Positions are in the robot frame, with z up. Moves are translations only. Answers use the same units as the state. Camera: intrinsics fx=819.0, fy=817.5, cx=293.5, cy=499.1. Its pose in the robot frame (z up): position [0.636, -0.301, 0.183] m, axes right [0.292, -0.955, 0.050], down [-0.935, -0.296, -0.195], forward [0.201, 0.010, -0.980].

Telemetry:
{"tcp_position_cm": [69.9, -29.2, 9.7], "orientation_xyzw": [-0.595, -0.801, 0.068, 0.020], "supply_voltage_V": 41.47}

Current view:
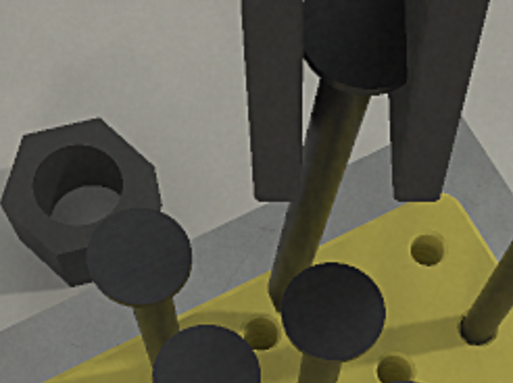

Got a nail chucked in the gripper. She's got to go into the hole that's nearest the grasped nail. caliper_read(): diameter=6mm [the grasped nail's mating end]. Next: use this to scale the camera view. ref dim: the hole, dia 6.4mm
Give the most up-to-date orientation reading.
[-0.595, -0.801, 0.068, 0.020]
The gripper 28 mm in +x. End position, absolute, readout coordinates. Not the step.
[72.7, -29.2, 9.7]
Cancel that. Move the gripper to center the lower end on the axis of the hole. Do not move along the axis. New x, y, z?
[69.5, -29.0, 9.7]
